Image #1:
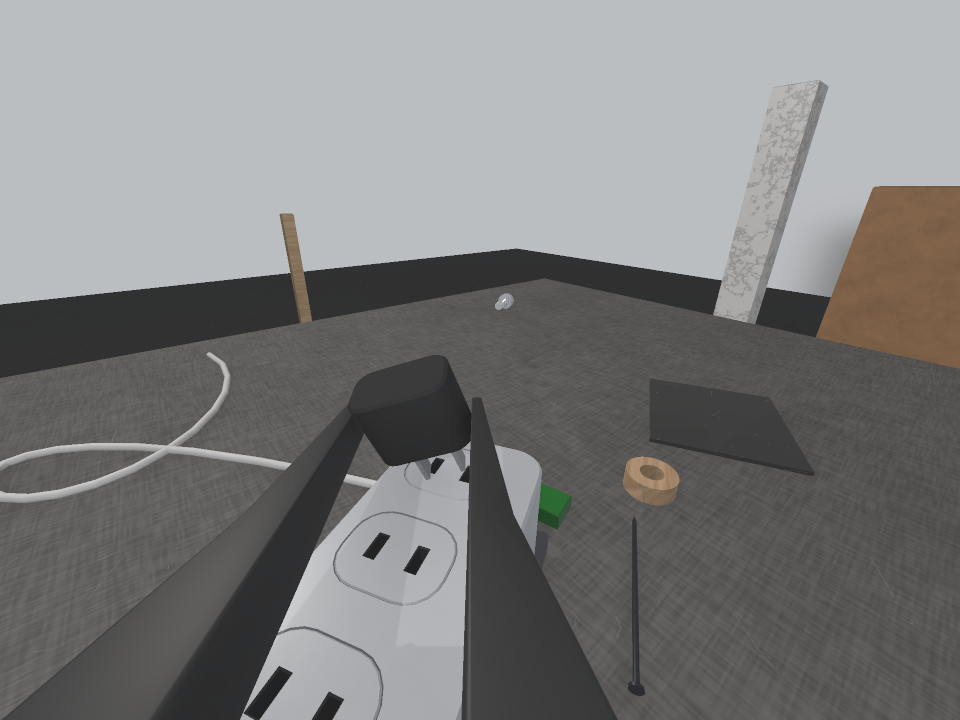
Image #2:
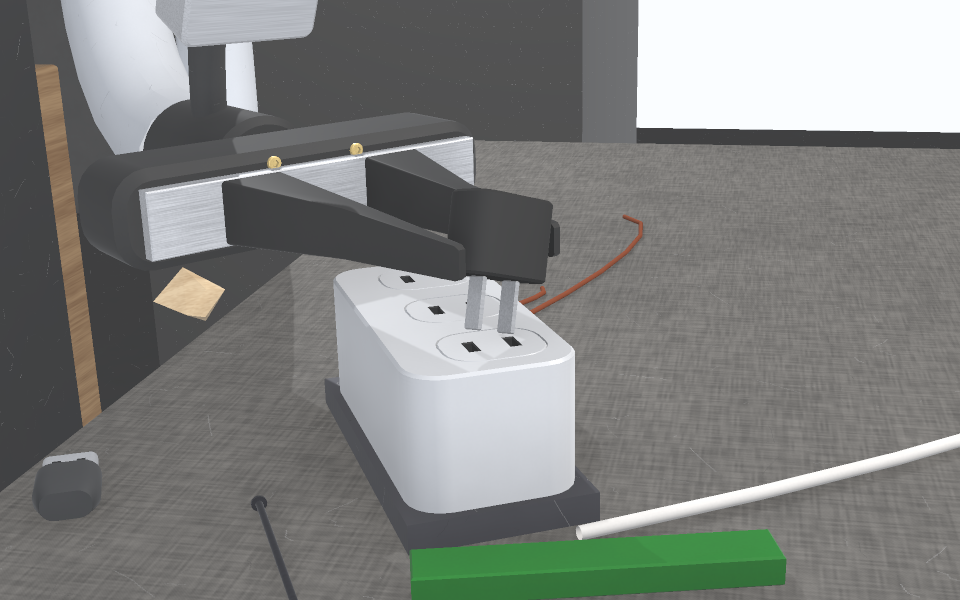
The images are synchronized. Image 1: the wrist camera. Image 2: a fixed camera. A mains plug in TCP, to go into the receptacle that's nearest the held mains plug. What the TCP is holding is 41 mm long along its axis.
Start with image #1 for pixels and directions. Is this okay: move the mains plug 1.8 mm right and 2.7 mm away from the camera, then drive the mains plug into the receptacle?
No. Swing the mains plug's back end 19° right and 10° away from the camera, pivoting on its lower end. Twist it 21° clockwise, as seen from its back end. Then make that move, and push it straight in.

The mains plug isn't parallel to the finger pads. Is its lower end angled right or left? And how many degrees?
Right, 18°
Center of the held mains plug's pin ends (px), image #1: [446, 468]
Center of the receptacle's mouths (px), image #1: [451, 469]
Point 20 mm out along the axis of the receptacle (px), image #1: [450, 421]
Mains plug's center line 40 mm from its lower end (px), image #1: [397, 382]
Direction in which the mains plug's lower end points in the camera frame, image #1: [0.30, 0.78, 0.55]
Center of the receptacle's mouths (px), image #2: [491, 344]
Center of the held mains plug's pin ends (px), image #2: [489, 331]
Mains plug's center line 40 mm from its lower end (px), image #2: [503, 198]
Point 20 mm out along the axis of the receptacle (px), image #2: [490, 279]
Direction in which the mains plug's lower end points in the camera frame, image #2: [-0.10, 0.99, -0.04]
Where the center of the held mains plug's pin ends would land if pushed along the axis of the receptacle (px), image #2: [489, 340]
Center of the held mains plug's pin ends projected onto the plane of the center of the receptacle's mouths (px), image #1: [446, 475]
